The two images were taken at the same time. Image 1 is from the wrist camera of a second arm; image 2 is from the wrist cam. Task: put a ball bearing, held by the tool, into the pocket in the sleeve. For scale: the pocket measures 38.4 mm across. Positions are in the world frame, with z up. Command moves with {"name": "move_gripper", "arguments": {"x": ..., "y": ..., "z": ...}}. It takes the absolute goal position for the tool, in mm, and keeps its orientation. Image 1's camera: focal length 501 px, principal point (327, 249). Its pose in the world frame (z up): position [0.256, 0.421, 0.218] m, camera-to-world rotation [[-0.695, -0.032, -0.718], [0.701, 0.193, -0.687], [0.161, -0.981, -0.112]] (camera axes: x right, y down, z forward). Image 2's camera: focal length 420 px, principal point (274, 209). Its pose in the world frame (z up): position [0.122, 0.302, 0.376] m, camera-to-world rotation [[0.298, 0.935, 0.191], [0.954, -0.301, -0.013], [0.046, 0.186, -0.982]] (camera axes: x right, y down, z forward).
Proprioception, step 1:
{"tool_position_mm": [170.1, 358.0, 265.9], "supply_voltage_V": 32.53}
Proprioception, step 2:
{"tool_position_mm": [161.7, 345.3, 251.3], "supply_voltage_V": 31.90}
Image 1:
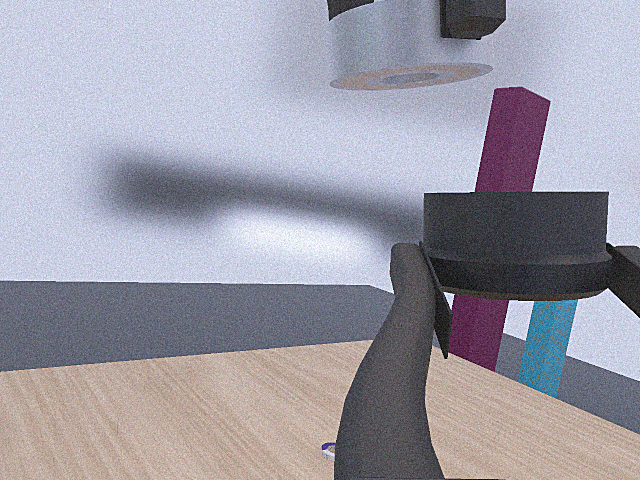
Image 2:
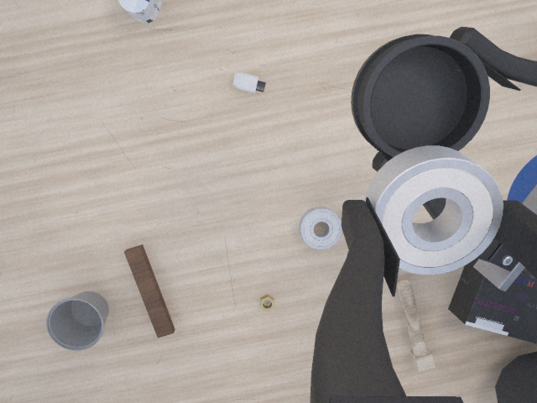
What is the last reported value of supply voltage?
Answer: 31.90 V
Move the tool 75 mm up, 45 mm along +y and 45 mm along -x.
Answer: {"name": "move_gripper", "arguments": {"x": 116.7, "y": 390.3, "z": 326.3}}
